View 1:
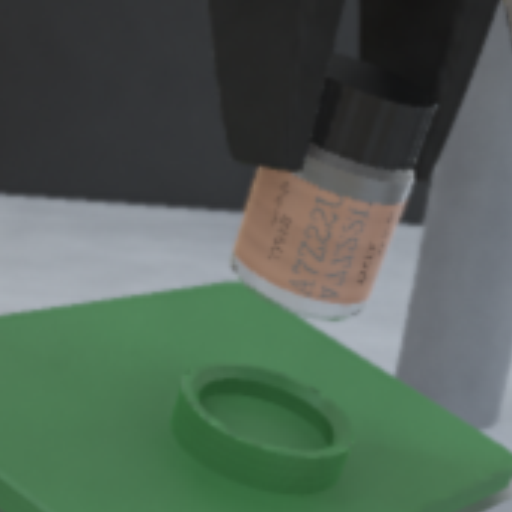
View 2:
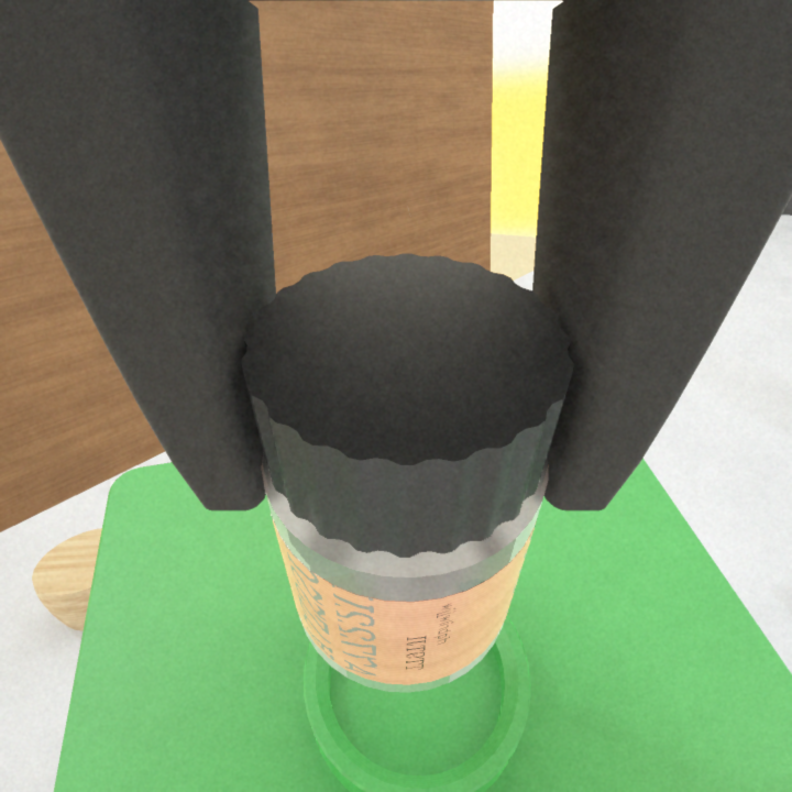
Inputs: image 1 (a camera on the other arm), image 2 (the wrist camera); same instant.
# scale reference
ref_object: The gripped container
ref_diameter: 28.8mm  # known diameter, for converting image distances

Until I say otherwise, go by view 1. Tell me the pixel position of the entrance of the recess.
(270, 406)

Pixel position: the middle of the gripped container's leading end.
(295, 291)

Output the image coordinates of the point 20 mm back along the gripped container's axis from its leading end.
(327, 198)

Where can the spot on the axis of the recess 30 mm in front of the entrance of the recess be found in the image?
(314, 279)

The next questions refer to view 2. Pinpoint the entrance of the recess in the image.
(416, 667)

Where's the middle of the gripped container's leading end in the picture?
(402, 585)

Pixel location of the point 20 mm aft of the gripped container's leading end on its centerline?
(403, 502)

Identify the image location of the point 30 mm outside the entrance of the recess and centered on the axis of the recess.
(422, 583)

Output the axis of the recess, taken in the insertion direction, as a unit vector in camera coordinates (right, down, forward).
[0.00, 0.72, 0.70]

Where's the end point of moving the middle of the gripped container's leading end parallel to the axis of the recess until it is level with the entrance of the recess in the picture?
(400, 659)

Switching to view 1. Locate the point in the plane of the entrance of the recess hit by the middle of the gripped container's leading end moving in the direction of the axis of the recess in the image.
(256, 404)

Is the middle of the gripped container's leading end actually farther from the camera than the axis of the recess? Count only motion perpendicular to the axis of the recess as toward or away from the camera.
no

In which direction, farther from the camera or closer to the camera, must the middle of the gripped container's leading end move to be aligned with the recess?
farther
